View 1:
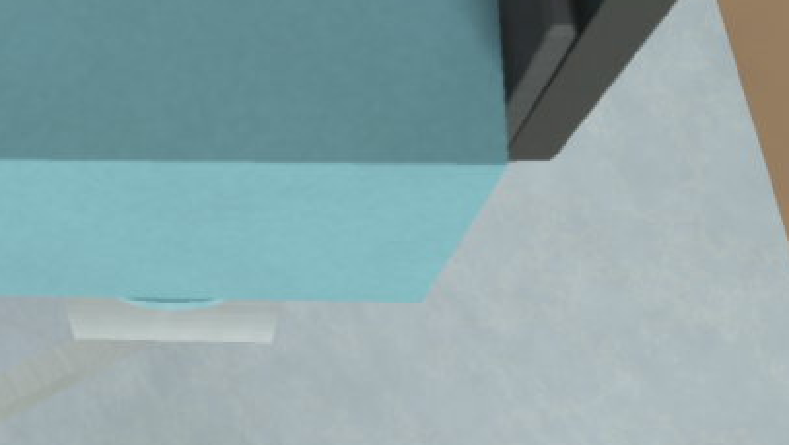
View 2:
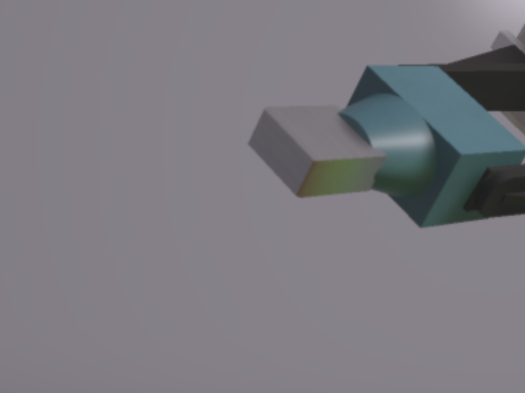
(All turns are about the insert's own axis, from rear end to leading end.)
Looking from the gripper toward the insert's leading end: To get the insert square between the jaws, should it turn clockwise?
No
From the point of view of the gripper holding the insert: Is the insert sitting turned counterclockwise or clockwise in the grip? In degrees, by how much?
1.8° clockwise
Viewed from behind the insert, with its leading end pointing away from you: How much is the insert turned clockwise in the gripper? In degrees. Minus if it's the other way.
1.8
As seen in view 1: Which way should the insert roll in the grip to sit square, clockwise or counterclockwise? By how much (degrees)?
1.8° counterclockwise
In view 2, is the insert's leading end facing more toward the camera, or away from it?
Toward
